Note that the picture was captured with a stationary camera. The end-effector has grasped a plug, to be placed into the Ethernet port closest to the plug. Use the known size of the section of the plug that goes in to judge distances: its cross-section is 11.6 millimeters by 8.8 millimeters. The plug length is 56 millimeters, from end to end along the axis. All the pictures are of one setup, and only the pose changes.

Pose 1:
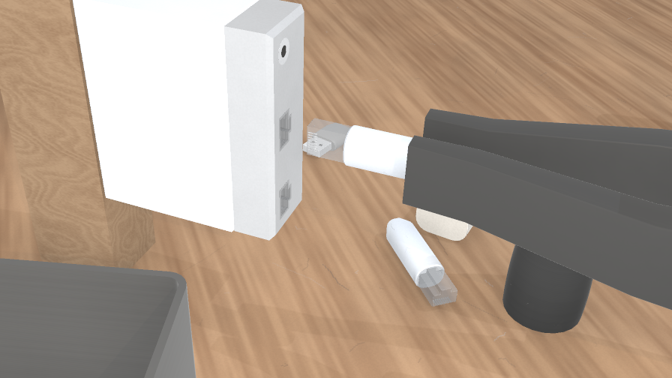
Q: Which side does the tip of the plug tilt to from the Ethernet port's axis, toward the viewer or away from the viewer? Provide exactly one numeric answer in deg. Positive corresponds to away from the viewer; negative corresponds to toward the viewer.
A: 0
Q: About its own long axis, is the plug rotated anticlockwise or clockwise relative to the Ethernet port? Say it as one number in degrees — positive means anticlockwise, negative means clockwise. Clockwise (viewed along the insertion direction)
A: 0
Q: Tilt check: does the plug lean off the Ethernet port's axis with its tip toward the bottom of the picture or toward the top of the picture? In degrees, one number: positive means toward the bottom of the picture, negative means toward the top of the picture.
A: 0
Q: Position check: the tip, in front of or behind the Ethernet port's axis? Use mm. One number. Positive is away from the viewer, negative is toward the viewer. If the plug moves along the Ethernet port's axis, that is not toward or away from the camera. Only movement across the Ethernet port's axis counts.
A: 0
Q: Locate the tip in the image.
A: (310, 136)
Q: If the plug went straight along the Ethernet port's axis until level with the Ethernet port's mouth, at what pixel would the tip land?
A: (284, 130)
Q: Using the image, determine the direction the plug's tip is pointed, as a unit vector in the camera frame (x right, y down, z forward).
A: [-0.93, -0.23, 0.28]

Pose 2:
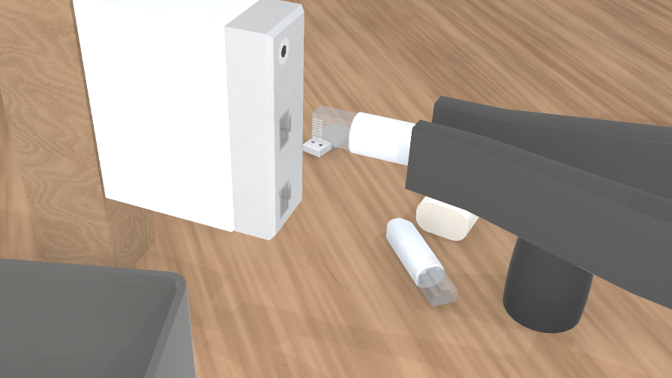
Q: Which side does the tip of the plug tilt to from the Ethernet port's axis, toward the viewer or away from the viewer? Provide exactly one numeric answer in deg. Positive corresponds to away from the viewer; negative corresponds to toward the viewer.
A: 0
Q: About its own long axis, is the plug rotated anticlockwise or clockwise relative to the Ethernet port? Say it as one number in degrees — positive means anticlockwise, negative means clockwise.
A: -2
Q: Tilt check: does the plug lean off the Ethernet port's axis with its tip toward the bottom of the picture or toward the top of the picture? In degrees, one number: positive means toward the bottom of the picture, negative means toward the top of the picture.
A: 0
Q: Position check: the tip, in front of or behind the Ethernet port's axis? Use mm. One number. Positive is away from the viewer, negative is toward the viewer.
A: -3
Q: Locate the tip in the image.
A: (314, 123)
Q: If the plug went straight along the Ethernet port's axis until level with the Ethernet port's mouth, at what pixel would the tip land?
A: (284, 116)
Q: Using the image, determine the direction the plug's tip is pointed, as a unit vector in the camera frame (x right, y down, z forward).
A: [-0.93, -0.23, 0.28]

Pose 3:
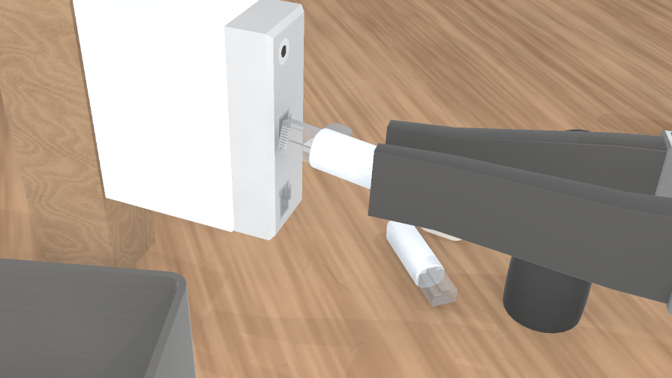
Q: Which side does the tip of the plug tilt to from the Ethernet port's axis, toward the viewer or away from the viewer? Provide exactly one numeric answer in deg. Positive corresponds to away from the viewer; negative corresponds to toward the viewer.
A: 9
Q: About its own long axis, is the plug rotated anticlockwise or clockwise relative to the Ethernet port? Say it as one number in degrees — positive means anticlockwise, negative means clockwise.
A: -20
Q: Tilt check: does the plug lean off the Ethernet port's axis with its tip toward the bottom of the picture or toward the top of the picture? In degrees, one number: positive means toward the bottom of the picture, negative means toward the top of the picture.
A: -6
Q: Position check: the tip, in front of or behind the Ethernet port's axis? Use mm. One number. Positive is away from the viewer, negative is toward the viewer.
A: -2
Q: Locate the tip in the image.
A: (284, 134)
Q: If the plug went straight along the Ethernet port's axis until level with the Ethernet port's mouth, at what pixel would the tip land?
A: (281, 133)
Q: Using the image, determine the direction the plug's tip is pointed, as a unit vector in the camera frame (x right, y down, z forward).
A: [-0.84, -0.33, 0.42]

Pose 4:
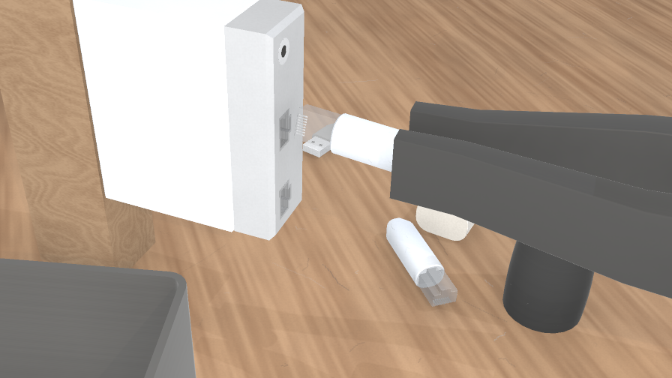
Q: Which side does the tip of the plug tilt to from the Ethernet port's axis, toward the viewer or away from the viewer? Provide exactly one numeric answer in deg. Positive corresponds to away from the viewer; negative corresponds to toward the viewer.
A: 2
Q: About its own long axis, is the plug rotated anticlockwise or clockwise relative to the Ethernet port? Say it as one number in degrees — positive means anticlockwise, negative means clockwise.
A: -13
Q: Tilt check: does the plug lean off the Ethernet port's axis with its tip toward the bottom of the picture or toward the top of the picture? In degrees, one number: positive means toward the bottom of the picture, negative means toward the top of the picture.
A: -5
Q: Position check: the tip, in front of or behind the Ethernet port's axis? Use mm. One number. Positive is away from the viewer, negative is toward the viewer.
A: -2
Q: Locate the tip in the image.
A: (300, 121)
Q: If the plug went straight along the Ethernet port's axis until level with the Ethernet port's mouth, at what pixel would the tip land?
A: (285, 117)
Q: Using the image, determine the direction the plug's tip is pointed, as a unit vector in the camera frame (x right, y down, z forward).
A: [-0.90, -0.31, 0.31]

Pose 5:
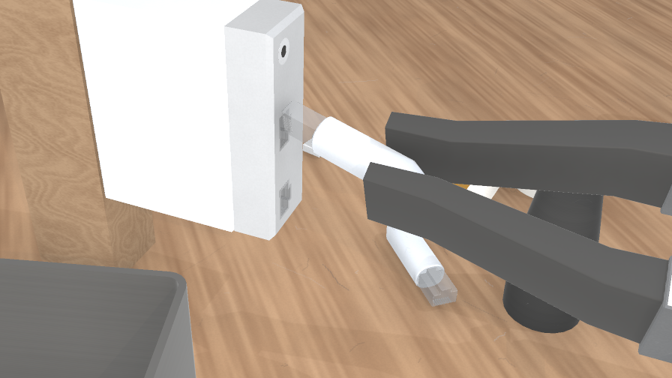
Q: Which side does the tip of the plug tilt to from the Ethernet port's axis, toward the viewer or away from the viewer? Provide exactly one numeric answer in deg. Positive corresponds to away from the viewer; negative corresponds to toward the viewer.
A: 6
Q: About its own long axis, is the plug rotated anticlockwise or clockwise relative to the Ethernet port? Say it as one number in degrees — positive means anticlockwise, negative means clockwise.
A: 21
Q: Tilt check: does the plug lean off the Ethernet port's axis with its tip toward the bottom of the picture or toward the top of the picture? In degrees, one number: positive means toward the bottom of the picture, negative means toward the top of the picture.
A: -15
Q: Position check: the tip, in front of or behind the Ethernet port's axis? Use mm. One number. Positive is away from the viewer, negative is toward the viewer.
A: -4
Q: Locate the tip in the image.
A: (288, 115)
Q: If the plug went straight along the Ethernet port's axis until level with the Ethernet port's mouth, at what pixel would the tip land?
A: (283, 114)
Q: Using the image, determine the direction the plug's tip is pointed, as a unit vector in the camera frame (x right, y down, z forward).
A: [-0.81, -0.47, 0.35]
